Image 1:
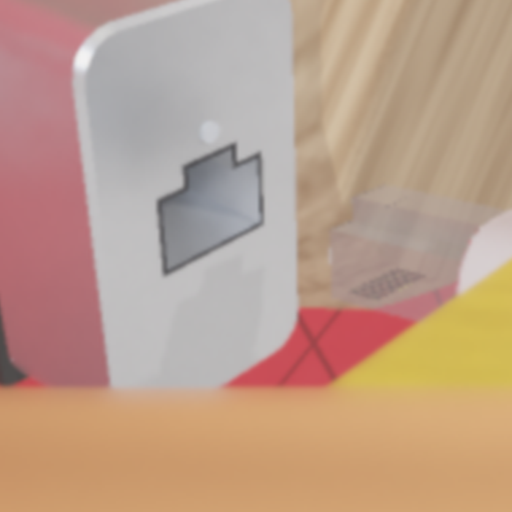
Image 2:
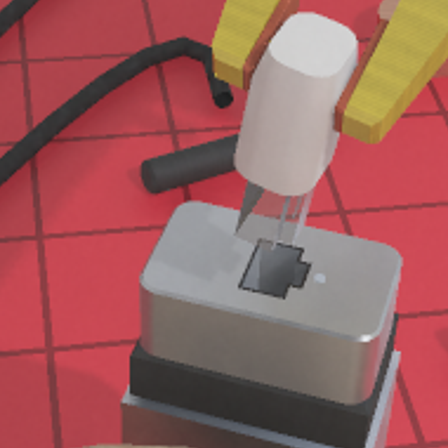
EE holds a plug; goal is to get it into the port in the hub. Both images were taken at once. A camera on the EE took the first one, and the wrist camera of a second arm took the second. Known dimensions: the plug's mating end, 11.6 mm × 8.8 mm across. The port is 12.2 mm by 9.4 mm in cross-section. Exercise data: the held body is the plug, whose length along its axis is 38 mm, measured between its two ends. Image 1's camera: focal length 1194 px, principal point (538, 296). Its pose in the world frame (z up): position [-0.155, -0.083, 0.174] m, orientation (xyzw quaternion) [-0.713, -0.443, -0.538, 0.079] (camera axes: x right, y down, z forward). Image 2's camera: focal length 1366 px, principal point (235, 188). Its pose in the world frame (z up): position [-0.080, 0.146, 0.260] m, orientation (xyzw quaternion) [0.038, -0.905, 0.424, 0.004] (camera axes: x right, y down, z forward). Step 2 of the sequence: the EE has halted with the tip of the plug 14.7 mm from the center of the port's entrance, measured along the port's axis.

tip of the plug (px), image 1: (367, 246)
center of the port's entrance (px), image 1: (213, 212)
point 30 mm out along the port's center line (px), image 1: (467, 330)
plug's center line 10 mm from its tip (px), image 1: (457, 267)
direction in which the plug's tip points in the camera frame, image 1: [-0.87, -0.22, 0.44]
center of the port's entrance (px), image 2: (271, 268)
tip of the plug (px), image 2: (267, 223)
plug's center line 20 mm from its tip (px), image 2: (289, 135)
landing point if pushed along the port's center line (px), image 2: (262, 287)
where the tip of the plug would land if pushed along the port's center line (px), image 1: (252, 194)

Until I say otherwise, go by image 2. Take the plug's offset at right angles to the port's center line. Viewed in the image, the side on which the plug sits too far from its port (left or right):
Left

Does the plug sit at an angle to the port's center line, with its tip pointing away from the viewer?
yes

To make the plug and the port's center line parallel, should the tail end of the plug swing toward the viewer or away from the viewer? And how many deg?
away, 5°

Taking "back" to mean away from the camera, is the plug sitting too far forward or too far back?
too far forward

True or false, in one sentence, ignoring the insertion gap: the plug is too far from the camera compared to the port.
False, it is not too far from the camera.

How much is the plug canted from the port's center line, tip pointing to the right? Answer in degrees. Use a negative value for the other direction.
-7

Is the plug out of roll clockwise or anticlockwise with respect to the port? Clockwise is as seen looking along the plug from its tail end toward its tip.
clockwise

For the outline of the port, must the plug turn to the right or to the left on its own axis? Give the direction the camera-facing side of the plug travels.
right

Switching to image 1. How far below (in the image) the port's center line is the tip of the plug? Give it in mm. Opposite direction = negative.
-3

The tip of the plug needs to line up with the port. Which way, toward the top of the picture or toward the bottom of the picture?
down
